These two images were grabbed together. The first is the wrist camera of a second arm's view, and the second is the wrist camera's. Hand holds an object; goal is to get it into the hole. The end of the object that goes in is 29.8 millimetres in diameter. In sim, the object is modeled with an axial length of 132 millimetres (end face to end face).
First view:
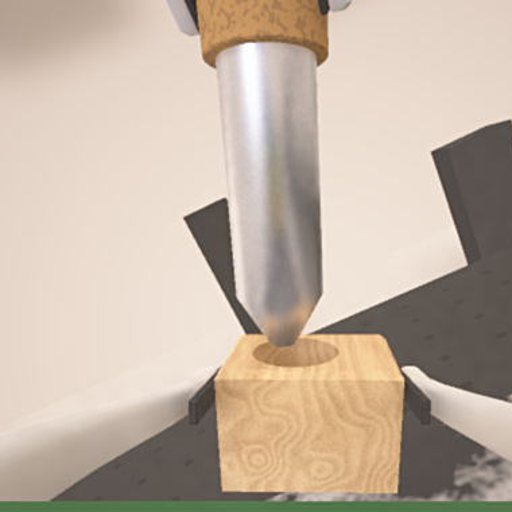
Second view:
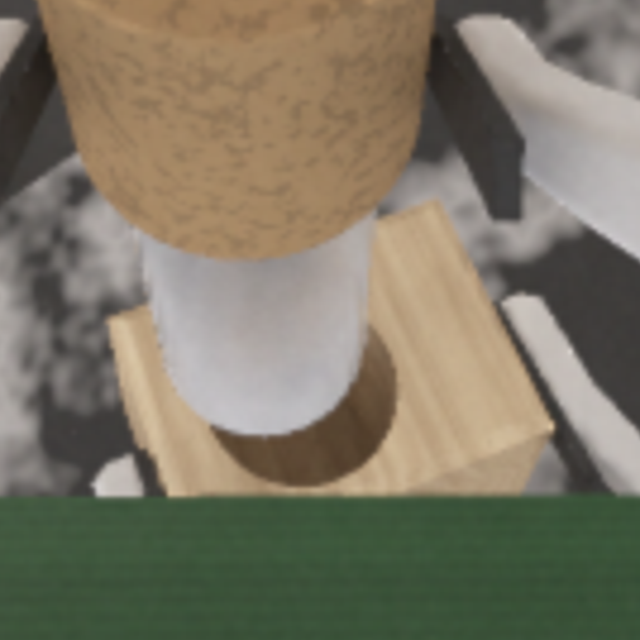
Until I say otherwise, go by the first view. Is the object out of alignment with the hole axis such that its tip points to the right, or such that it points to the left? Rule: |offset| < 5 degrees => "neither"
neither
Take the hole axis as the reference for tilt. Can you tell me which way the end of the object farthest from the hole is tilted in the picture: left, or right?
Left
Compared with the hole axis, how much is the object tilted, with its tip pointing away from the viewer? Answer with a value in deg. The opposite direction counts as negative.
0
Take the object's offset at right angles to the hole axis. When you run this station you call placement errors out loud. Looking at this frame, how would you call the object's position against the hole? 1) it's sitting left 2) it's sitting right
1
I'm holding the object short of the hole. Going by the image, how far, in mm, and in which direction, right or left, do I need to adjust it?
4 mm, right
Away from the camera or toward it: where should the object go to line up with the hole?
Toward it
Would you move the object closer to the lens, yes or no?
Yes
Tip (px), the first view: [283, 342]
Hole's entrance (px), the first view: [295, 351]
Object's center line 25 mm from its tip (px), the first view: [279, 273]
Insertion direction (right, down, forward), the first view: [0.00, 0.96, 0.28]
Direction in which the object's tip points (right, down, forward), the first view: [0.04, 0.96, 0.28]
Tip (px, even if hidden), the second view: [264, 371]
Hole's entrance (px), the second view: [300, 386]
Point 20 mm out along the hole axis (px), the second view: [304, 339]
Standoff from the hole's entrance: 0.2 cm
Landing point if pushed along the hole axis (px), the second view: [264, 375]
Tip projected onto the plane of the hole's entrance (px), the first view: [283, 348]
